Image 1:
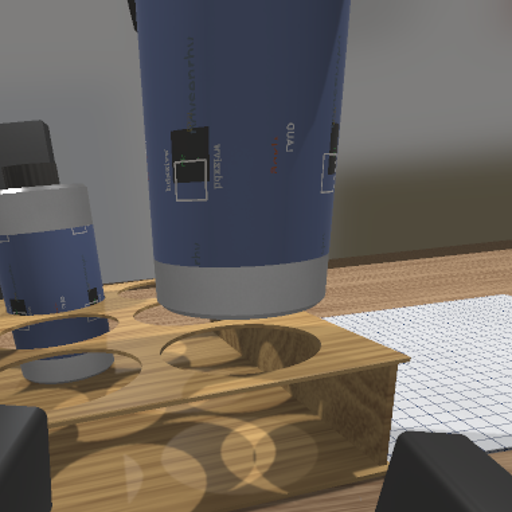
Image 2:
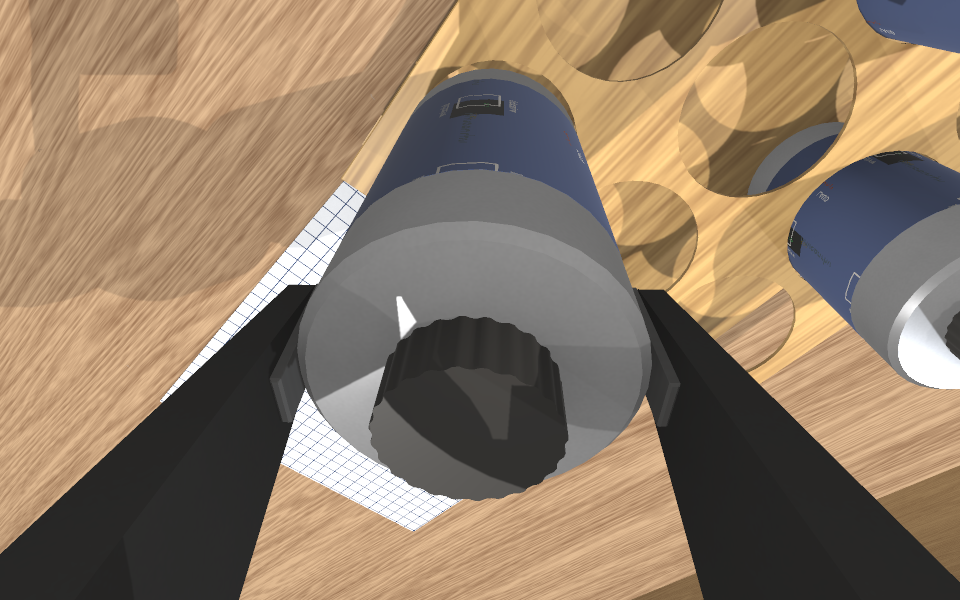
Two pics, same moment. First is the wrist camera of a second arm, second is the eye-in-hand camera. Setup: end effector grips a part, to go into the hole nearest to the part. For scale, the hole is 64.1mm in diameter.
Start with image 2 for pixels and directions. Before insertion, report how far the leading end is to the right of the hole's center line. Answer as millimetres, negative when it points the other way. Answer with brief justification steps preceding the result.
Leading end at [489, 162], hole at [494, 149]
Gap along the axis ≈ 19.3 mm
Pushed straight in, it lands at [489, 145]
Its miss has a component of 5.1 px to the left
Scale that way ≈ 2.58 px/mm
Offset = 5.1 / 2.58 = 2.0 mm
Answer: -2.0
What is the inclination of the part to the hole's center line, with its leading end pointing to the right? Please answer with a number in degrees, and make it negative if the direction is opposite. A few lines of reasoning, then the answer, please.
Leading end at [489, 162]
50 mm back along its center line: [484, 225]
If it were straight, that would be at [492, 223]
The difference has a component of 7.5 px to the left
At about 3.62 px/mm, that's 7.5 / 3.62 = 2.1 mm
Its tail end leans asin(2.1 / 50) = 2° that way, so its leading end points to the right
Answer: 2
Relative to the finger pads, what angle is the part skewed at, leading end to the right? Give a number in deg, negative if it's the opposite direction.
2
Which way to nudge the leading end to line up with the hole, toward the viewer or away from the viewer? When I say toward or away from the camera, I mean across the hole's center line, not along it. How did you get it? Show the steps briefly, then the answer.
Image 2: leading end at [489, 162], hole at [494, 149]
Image 1: leading end at [239, 299], hole at [238, 345]
Let g be the gap along the axis, d the offset away from image 2's camera, and s the offset to the right in image 2
s ≈ -2.0 mm
In image 2 it looks 4.1 mm out along the axis: 0.31 g + 0.95 d + 0.01 s = 4.1
In image 1 it looks 17.5 mm out along the axis: 0.95 g + 0.27 d + 0.15 s = 17.5
Solving: g = 19.3 mm, d = -2.0 mm
Answer: away
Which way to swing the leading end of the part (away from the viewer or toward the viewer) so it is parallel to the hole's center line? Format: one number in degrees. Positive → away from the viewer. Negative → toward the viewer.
1
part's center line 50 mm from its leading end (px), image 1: [239, 149]
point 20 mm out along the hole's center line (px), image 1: [236, 295]
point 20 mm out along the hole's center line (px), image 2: [495, 167]
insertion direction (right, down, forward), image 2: [0.00, -0.56, 0.83]
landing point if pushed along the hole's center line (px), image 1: [240, 347]
